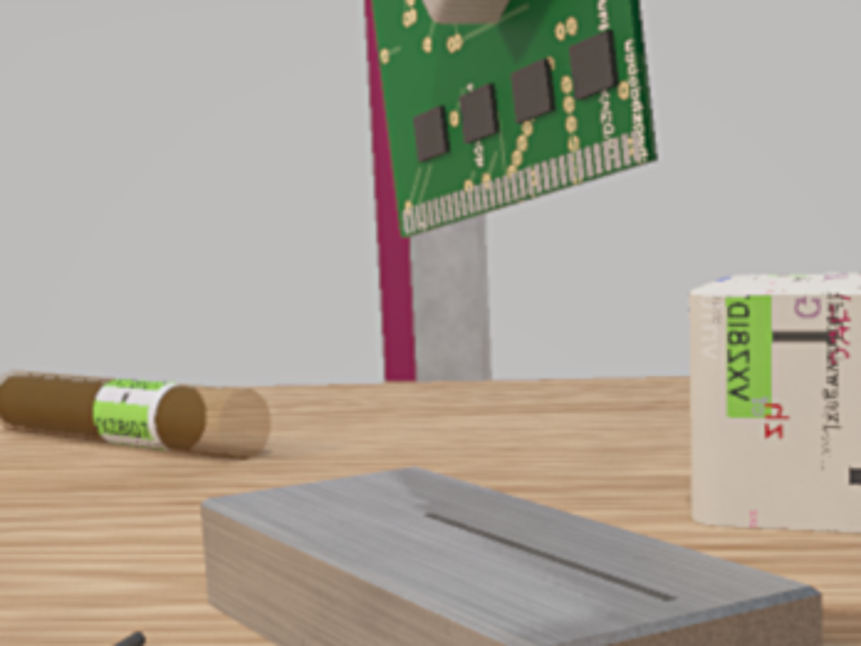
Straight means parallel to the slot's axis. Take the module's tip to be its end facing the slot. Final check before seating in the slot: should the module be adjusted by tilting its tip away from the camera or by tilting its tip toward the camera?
It should be adjusted by tilting its tip 7.7° away from the camera.
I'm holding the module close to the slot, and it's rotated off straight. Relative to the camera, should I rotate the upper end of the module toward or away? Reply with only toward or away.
toward
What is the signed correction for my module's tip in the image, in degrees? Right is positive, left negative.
-4.8°
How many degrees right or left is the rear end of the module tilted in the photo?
4.8° left.
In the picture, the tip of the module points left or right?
right
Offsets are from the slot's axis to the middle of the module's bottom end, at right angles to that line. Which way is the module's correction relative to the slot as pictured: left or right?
Right
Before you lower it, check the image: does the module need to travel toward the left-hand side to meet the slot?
No
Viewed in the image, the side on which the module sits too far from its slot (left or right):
Left
